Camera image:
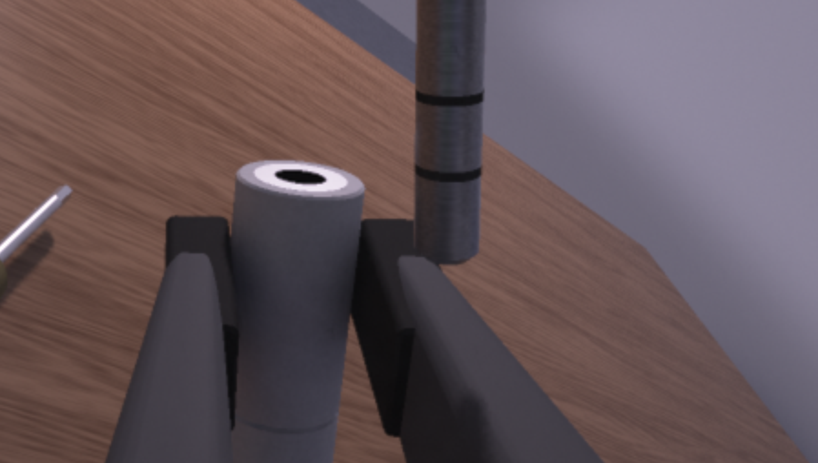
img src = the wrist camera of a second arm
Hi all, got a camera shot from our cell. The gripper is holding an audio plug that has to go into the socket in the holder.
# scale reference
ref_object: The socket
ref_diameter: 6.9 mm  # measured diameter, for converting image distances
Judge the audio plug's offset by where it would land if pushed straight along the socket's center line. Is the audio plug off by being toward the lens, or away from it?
Toward the lens, 22.9 mm.
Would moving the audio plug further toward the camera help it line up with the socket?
No
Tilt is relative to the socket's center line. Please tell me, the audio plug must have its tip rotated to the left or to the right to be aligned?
To the left.
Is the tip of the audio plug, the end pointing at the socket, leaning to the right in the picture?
Yes
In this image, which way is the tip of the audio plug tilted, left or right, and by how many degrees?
Right, 6 degrees
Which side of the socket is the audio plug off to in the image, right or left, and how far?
Right, 17.1 mm
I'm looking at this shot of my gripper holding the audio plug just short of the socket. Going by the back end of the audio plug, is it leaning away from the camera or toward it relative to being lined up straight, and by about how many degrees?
Toward the camera, 4°
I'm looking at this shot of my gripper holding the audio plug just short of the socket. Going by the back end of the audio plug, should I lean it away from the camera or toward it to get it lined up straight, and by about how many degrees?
Away from the camera, 4°
